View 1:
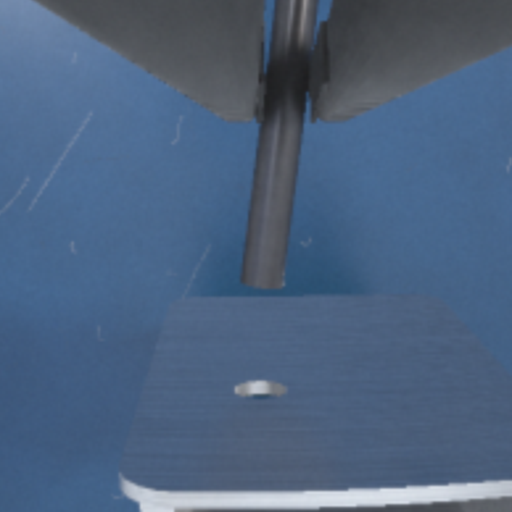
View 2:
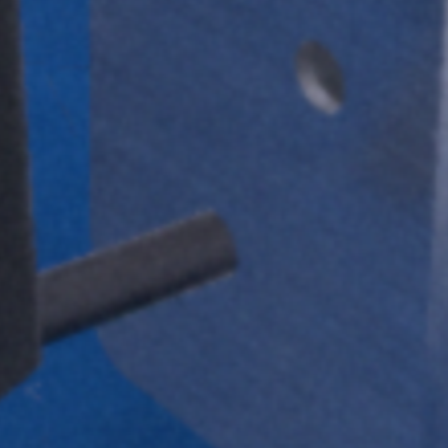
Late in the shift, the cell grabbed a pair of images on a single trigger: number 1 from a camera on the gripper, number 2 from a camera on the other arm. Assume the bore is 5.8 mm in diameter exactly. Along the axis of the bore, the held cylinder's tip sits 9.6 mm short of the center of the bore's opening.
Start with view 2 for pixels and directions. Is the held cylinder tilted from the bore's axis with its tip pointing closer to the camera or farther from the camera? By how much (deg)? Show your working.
Tip at [218, 243]
10 mm back along its center line: [106, 285]
If it were straight, that would be at [116, 290]
The difference has a component of 7.5 px farther from the camera
At about 6.61 px/mm, that's 7.5 / 6.61 = 1.1 mm
Its back end leans asin(1.1 / 10) = 6° that way, so its tip points closer to the camera
Answer: Closer, 6°

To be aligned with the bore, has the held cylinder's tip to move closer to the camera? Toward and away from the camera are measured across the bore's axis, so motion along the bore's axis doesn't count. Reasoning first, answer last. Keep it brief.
View 2: tip at [218, 243], bore at [320, 75]
View 1: tip at [261, 283], bore at [260, 389]
Let g be the gap along the axis, d the offset away from view 2's camera, and s the offset downward in view 2
s ≈ 8.6 mm
In view 2 it looks 12.3 mm out along the axis: 0.82 g + 0.57 d - 0.01 s = 12.3
In view 1 it looks 0.1 mm across the axis (right is positive): 0.74 d - 0.67 s = 0.1
Solving: g = 9.6 mm, d = 7.9 mm
Answer: Yes

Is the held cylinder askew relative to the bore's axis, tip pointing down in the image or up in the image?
Down
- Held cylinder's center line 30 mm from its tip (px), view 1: [292, 39]
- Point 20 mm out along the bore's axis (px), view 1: [260, 214]
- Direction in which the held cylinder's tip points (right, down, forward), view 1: [-0.12, 0.99, 0.01]
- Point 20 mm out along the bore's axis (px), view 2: [114, 164]
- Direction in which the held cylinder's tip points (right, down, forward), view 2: [0.85, -0.27, 0.45]
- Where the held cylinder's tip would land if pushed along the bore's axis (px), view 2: [312, 200]
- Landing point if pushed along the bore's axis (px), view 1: [261, 357]

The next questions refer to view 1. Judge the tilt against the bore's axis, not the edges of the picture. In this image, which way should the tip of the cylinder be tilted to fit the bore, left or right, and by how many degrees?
Right, 7 degrees

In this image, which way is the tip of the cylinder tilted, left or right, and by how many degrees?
Left, 7 degrees
